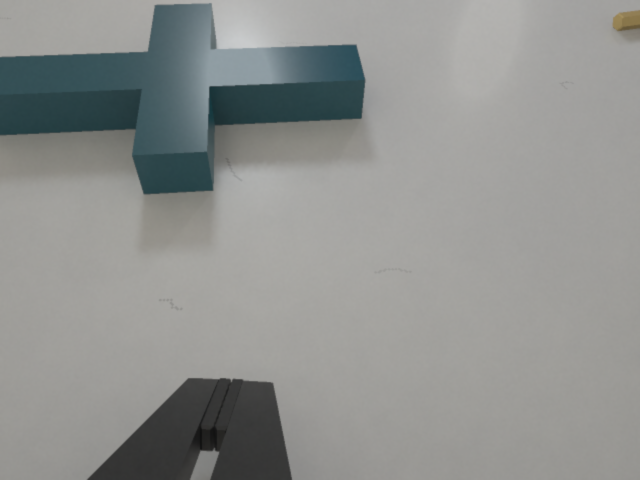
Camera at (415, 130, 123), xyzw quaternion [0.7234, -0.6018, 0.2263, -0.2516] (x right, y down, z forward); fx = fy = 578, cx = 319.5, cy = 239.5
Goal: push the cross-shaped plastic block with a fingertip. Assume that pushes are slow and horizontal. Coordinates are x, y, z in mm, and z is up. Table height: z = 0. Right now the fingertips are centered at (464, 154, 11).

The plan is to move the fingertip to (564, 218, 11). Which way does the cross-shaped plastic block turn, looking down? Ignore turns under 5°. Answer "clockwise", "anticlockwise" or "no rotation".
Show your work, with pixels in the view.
The push goes from (231, 388) to (124, 73).
In the view, it goes mostly up.
The center of mass is at (181, 88). Projected to the push's height, it's at (179, 80).
The push's line passes left of the center of mass.
Pushing up, left of the center of mass, turns it clockwise.
Answer: clockwise

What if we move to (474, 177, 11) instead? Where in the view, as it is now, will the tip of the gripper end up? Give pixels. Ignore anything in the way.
(146, 328)

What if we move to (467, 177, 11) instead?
(130, 358)
